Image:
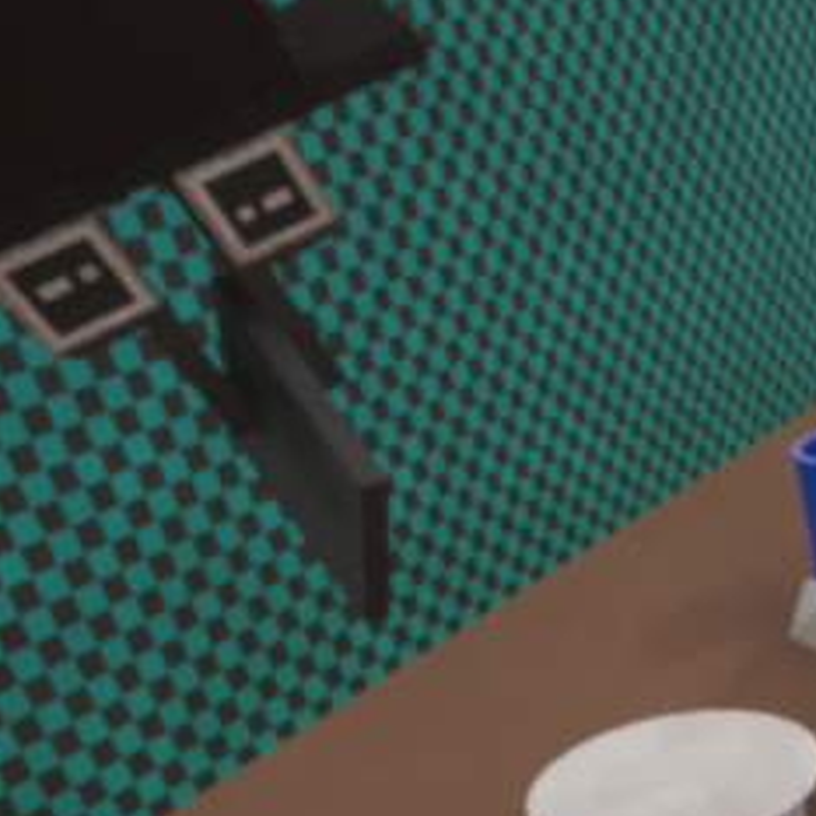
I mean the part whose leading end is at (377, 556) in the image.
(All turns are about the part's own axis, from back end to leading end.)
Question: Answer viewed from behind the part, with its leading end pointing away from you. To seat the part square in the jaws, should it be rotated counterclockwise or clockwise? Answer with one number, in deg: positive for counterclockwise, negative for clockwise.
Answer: -19
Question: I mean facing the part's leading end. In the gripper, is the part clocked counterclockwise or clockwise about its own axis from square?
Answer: Clockwise
